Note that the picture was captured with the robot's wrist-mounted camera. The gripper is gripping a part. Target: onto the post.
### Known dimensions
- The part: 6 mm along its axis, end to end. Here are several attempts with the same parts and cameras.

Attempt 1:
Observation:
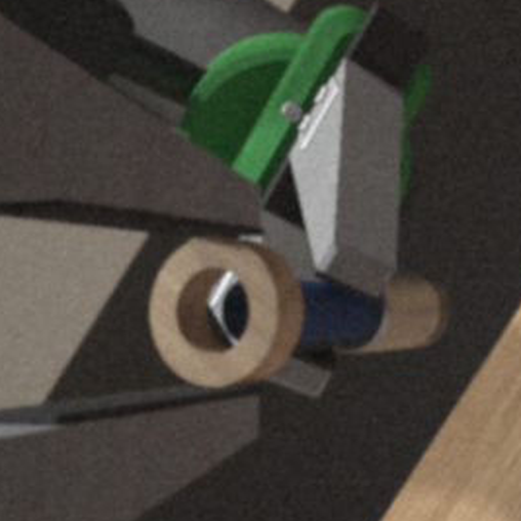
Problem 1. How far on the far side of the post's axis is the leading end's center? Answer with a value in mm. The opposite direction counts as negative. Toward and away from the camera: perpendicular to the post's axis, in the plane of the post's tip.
0.0
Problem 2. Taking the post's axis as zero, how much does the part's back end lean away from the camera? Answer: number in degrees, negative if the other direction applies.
0.0
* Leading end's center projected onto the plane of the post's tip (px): [249, 310]

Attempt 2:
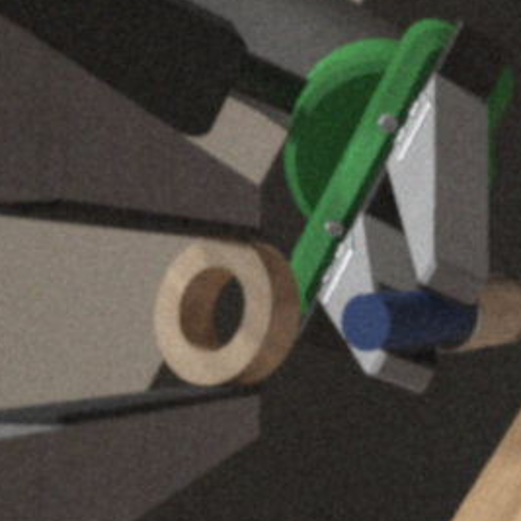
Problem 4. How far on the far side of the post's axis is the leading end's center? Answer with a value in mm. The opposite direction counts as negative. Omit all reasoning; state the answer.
+4.1
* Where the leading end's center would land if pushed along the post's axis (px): [344, 306]

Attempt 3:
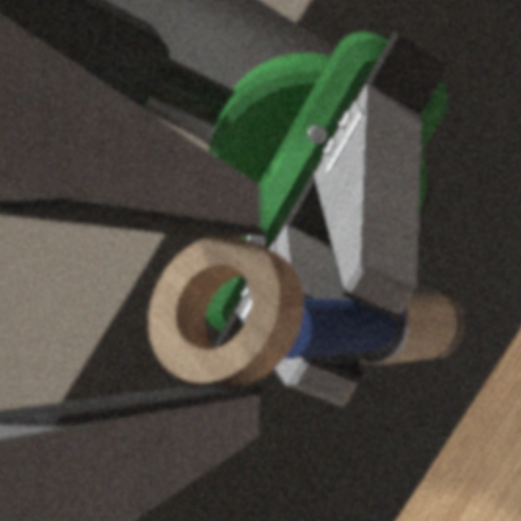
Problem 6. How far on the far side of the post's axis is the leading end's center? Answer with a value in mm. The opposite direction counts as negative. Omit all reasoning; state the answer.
-2.9
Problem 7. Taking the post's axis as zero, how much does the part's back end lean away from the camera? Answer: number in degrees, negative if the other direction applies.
-1.7
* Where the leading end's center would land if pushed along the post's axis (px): [300, 314]
